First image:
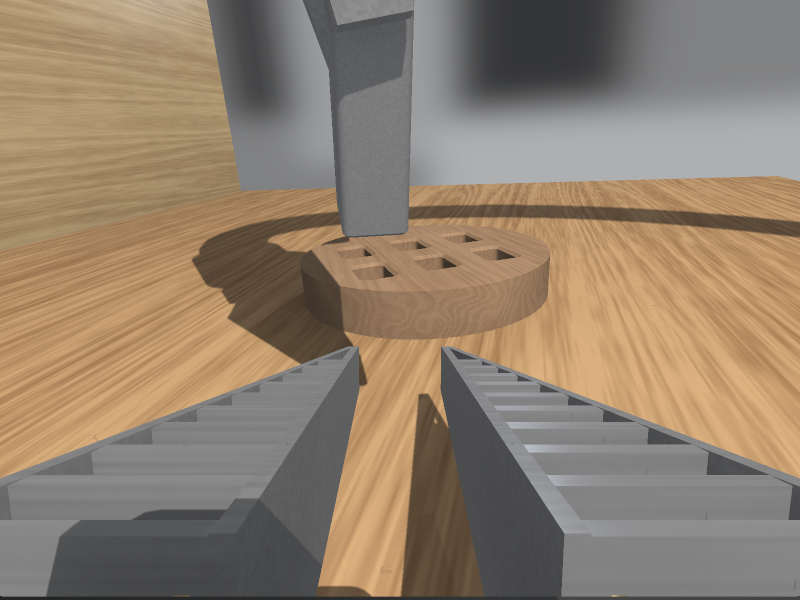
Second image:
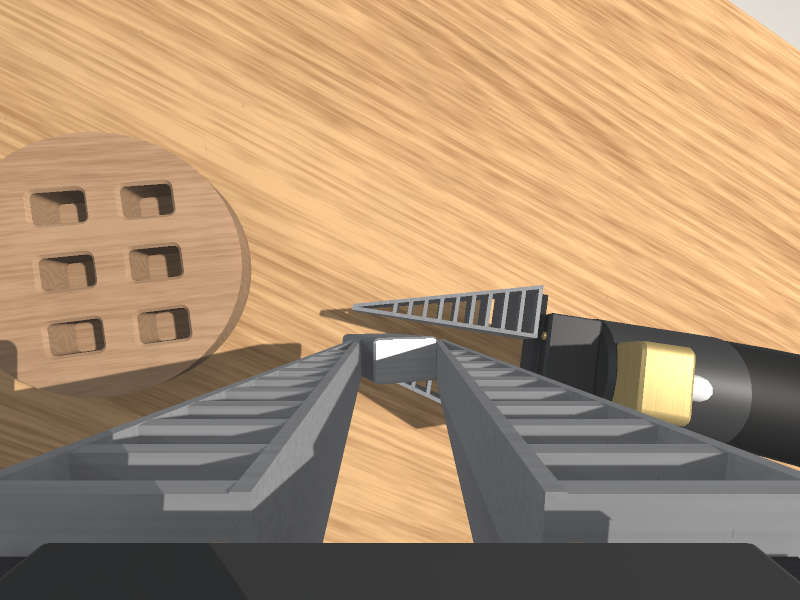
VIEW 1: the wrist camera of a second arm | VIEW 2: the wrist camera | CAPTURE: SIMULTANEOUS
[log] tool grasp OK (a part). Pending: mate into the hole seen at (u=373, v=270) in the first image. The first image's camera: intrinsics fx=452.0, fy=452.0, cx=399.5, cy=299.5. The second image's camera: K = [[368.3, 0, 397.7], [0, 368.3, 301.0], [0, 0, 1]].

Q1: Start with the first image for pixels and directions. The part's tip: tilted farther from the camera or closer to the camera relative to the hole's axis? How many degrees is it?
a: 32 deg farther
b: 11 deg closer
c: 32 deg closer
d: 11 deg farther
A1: d

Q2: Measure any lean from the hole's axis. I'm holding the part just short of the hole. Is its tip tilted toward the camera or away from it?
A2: Away from the camera.

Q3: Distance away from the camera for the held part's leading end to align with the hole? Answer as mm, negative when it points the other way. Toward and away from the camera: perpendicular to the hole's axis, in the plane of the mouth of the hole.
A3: +125

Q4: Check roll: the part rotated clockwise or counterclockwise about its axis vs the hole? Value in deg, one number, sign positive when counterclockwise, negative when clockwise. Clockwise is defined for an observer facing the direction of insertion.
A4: -8

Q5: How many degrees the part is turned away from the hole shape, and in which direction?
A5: 8° clockwise

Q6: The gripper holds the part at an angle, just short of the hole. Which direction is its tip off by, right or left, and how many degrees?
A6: Left, 3 degrees

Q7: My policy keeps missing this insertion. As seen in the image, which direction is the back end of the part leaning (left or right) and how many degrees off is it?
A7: Right, 3 degrees

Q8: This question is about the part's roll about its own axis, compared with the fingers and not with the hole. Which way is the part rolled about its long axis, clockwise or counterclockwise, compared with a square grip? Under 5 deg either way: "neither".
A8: neither
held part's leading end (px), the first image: (370,218)
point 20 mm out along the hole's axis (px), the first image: (370,237)
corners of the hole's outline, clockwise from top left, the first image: (351,266), (382,262), (396,274), (362,280)
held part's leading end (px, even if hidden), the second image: (367,350)
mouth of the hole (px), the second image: (162,325)
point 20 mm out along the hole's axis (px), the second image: (146,327)
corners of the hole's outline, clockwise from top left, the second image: (134,313), (185,307), (189,337), (139,344)
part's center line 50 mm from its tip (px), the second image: (401,358)
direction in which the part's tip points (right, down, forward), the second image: [-0.36, 0.06, 0.93]
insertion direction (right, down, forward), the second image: [-0.16, 0.02, 0.99]
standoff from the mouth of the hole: 54 mm
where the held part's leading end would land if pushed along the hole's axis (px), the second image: (361,341)
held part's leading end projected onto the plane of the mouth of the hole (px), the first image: (383,378)

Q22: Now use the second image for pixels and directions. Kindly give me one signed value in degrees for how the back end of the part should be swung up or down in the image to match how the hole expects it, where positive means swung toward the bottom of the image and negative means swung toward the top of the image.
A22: +2°

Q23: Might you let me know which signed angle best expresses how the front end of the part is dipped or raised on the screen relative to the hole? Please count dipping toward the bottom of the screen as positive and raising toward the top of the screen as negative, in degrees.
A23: +2°
